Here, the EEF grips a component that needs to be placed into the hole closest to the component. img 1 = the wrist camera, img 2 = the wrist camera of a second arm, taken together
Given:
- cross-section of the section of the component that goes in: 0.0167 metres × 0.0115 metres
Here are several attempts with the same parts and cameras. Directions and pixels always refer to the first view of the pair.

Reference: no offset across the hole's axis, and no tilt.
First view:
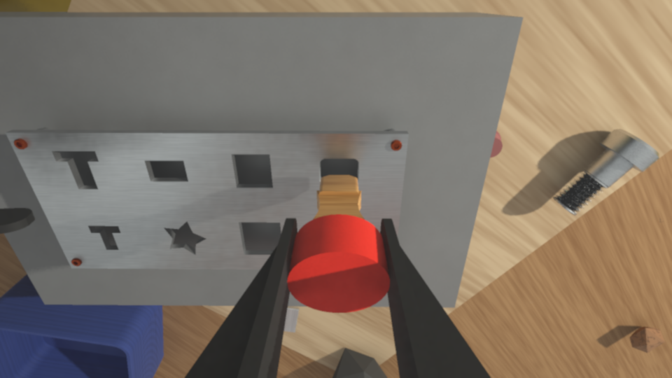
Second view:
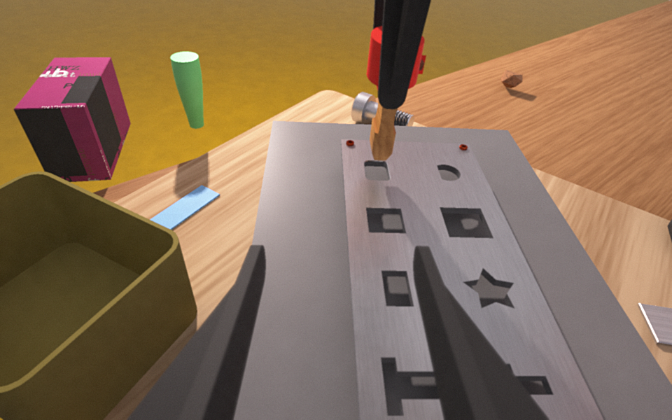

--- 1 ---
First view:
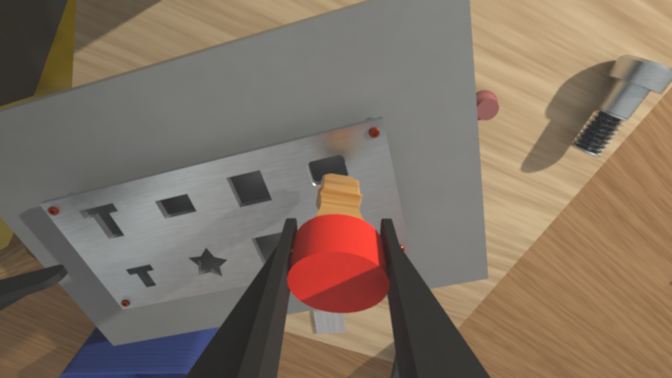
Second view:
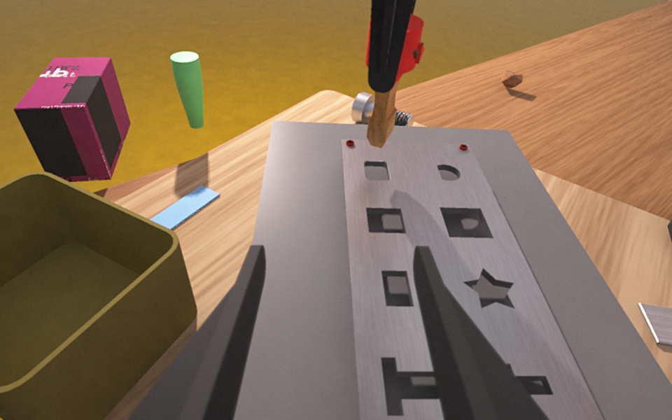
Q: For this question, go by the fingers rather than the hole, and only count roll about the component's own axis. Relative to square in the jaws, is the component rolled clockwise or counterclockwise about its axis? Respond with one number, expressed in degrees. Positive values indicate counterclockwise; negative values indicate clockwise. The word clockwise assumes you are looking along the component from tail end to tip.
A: -10
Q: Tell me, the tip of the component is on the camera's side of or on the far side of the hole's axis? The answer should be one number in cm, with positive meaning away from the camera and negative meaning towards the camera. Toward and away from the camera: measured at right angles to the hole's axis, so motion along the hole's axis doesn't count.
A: -0.21
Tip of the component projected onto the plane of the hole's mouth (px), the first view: (339,167)

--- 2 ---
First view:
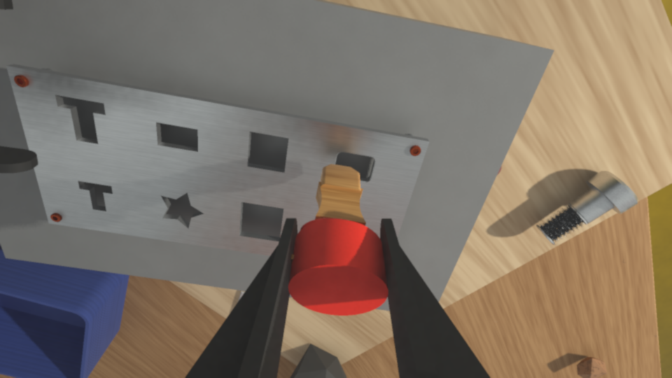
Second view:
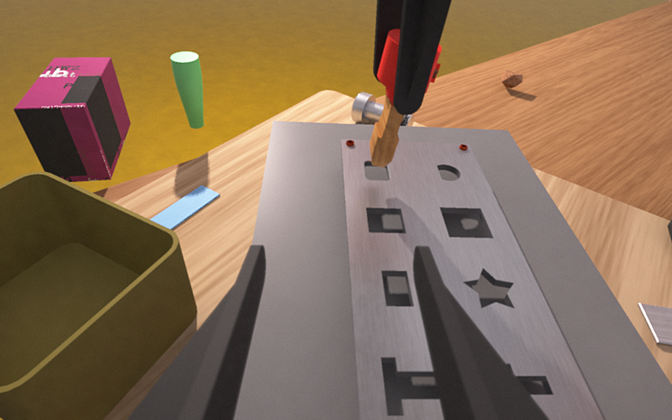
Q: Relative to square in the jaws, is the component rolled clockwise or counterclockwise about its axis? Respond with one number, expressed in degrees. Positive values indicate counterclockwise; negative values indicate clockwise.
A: -11
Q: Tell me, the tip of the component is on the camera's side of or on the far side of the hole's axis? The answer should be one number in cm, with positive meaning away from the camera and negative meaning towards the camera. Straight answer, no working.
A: -0.37
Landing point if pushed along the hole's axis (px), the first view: (339,161)

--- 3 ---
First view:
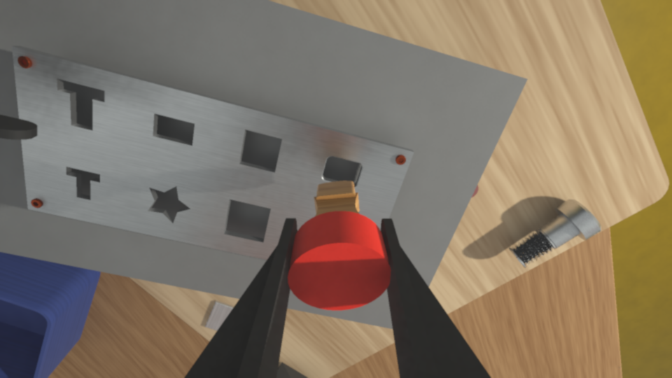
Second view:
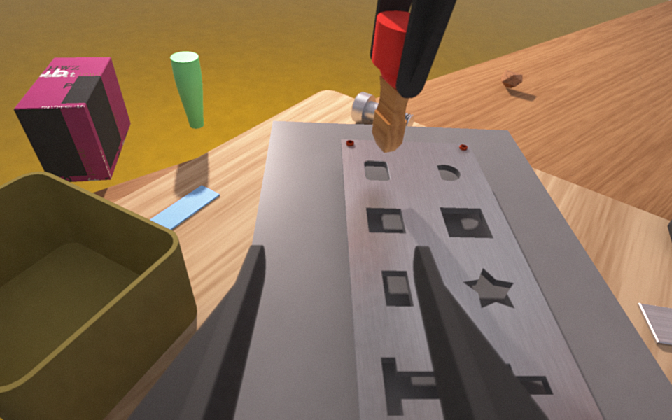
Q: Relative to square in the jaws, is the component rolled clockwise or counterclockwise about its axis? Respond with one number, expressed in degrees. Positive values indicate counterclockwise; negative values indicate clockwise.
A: +6
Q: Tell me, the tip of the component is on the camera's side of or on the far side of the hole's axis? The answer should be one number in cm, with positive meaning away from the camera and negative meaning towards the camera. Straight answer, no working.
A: +0.11
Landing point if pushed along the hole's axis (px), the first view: (335,174)

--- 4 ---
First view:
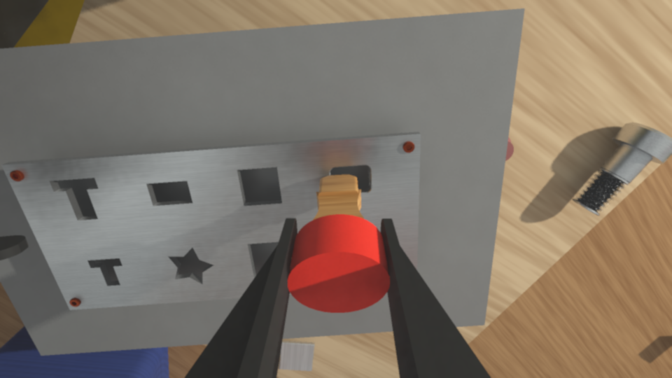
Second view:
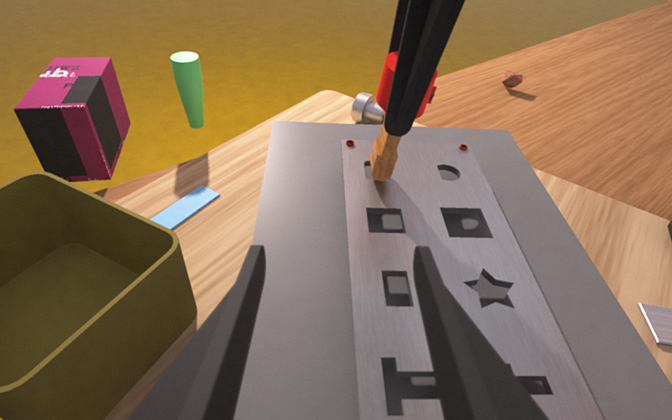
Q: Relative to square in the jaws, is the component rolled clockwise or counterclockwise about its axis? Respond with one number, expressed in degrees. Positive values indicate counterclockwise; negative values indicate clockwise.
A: +4
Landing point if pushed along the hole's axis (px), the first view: (339,181)

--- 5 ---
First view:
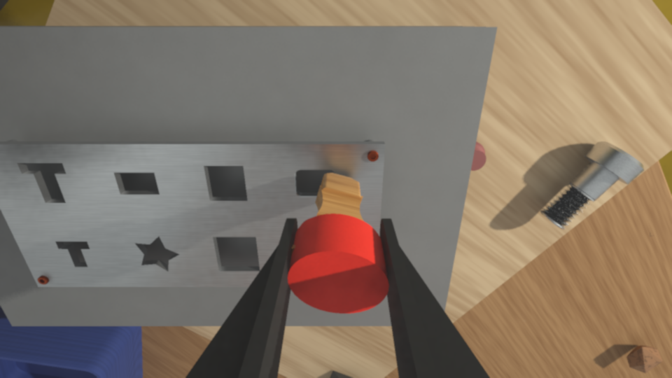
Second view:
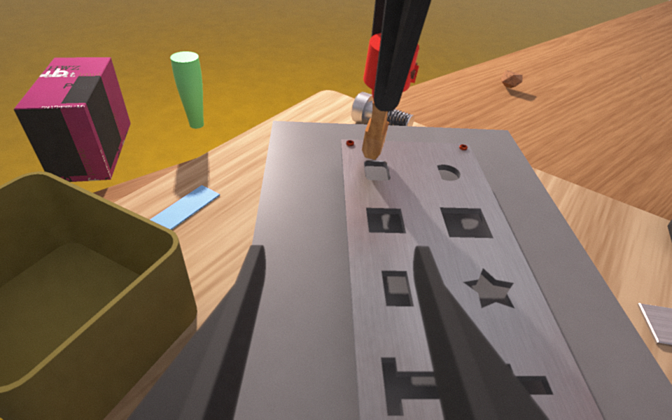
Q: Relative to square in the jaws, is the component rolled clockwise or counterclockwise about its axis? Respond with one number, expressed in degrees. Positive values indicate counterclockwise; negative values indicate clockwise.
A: -16
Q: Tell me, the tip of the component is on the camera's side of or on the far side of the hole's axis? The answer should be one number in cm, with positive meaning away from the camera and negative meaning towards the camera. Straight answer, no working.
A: -0.33
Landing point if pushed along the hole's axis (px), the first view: (338,178)
